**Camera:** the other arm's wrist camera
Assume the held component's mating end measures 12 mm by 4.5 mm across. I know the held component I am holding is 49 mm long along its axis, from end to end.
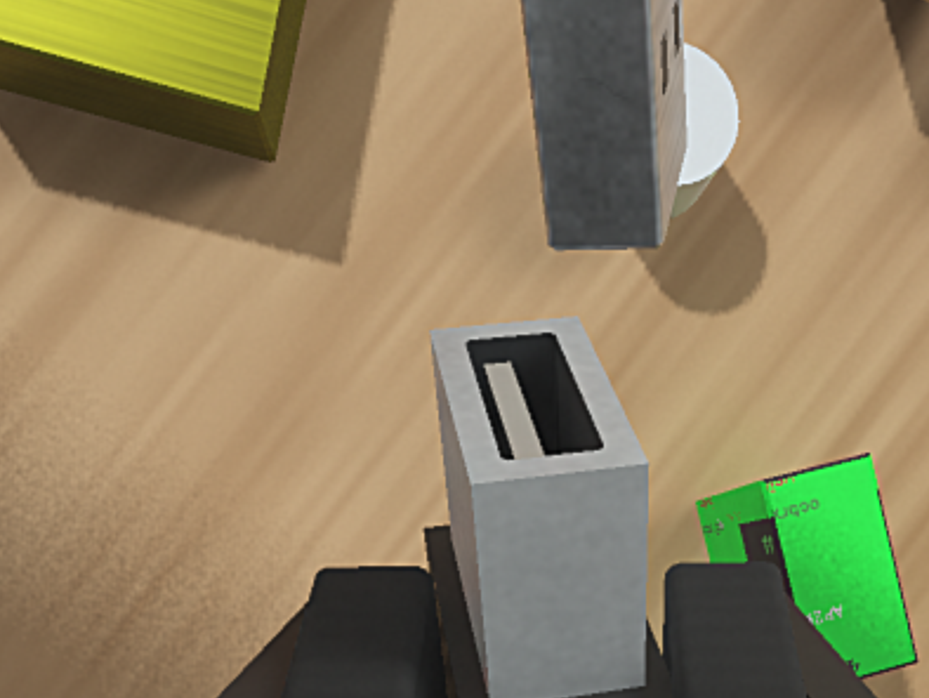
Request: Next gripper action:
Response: Swing the held component's tail end 4° to the right, pivoting on its tip. Turn it 20° anticlockwise, as seen from its tail end. Move the held component 4.4 mm to the left and 1.9 mm further from the camera. Then guide it straight in.
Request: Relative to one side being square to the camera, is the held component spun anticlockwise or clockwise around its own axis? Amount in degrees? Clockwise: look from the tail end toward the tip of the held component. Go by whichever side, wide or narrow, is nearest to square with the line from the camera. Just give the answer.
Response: 8° clockwise
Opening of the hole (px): (530, 391)
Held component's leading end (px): (623, 196)
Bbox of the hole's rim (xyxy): [463, 331, 606, 461]
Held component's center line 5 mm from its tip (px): (614, 66)
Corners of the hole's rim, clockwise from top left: (463, 340), (554, 331), (606, 449), (501, 461)
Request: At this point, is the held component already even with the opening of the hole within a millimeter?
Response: No
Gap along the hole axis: 9.8 mm
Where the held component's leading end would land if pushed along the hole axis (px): (622, 409)
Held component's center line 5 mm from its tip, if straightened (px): (623, 66)
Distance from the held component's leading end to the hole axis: 4.8 mm
